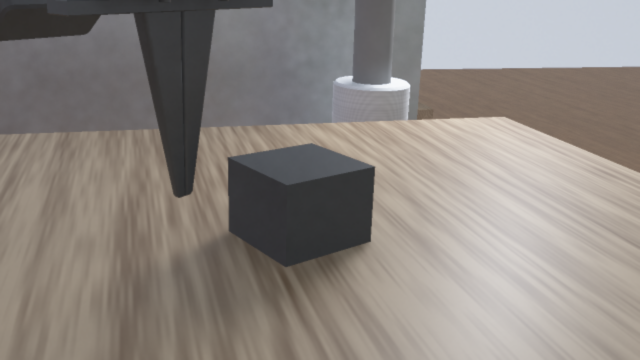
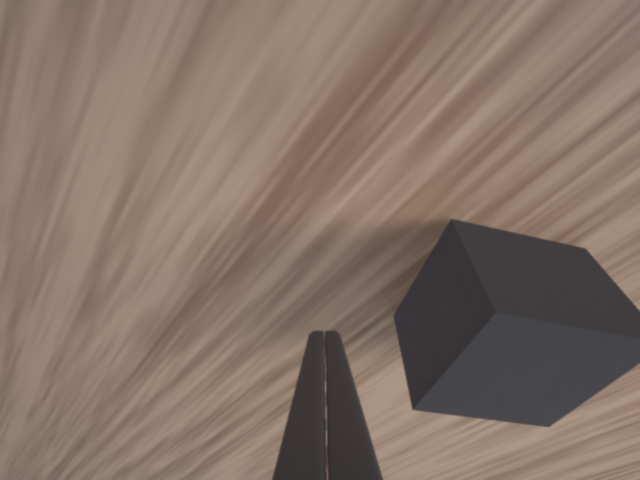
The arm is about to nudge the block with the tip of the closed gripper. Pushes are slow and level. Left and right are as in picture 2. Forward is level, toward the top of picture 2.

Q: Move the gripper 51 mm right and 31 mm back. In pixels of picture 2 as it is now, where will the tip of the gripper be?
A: (461, 384)

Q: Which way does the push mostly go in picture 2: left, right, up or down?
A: right

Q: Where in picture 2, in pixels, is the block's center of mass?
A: (501, 326)

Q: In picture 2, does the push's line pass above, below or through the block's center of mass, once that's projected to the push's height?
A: Below it

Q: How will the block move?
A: It slides, and turns counterclockwise by about 20° (seen from above).
